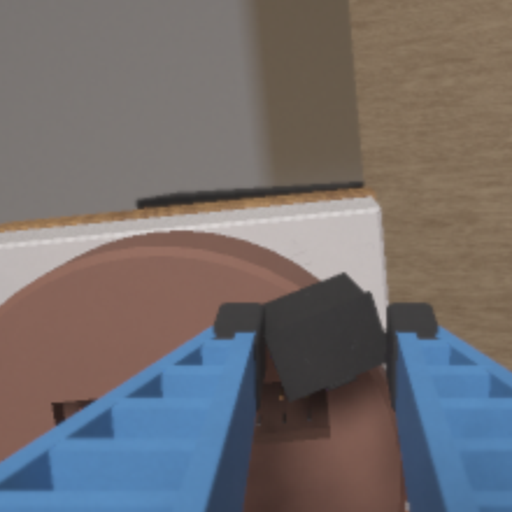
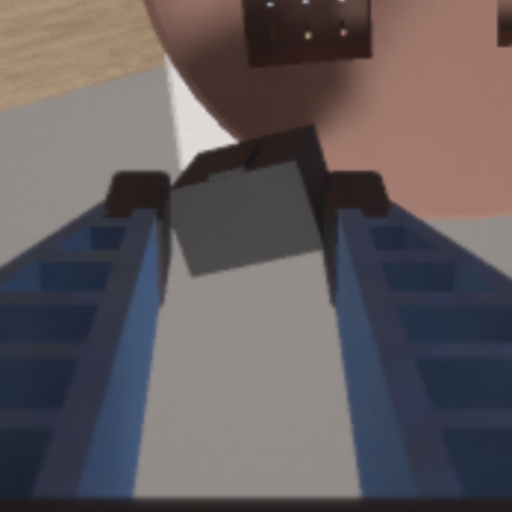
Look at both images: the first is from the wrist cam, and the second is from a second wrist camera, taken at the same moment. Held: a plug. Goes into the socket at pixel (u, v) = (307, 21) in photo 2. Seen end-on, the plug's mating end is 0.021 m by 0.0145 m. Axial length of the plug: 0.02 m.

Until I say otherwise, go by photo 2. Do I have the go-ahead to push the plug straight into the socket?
No. Swing the plug's back end 12° right and 6° farther from the camera, pivoting on its leading end. Turn it 14° clockwise, as seen from its back end. Shift the plug 7.7 mm right and 23.7 mm closer to the camera. Then slide it straight in.
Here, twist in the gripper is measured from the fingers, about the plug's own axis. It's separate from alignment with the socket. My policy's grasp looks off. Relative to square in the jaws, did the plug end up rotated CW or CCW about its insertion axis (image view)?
CCW
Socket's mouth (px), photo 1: (282, 412)
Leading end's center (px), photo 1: (309, 319)
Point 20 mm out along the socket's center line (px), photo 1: (279, 440)
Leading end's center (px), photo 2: (268, 177)
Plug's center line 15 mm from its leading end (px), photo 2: (248, 209)
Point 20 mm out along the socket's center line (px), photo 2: (311, 63)
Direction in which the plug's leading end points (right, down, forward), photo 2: [0.23, -0.39, 0.89]
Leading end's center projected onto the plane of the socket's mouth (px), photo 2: (268, 152)
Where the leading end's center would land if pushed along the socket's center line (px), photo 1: (309, 310)
